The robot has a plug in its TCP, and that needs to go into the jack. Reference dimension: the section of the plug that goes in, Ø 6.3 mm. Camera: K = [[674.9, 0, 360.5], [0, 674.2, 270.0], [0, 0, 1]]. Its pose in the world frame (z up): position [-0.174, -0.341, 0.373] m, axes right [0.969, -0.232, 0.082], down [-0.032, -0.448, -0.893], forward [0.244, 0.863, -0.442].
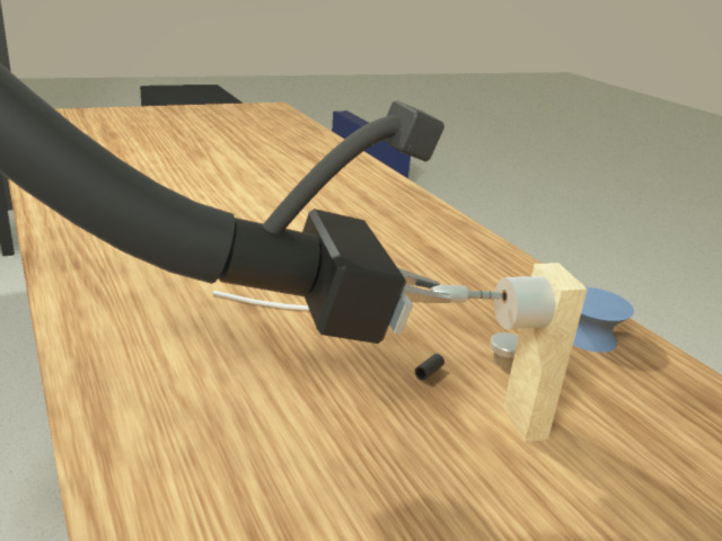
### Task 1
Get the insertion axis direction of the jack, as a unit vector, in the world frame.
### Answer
[1.00, 0.00, 0.00]
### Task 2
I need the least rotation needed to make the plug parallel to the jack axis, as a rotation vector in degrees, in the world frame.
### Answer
[0, -4, 2]
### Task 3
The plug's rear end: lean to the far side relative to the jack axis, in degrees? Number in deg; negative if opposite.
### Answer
0
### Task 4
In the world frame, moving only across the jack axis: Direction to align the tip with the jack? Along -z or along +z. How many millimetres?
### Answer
2.7 mm -z
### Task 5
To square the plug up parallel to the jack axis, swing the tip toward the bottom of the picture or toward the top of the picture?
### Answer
Up
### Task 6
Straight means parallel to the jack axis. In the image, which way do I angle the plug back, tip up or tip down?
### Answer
Tip up
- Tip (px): (500, 295)
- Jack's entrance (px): (504, 296)
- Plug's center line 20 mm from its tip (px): (476, 294)
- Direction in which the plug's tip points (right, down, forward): [0.97, 0.04, 0.24]
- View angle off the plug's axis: 64°
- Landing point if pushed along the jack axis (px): (506, 295)
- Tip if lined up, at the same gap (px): (498, 296)
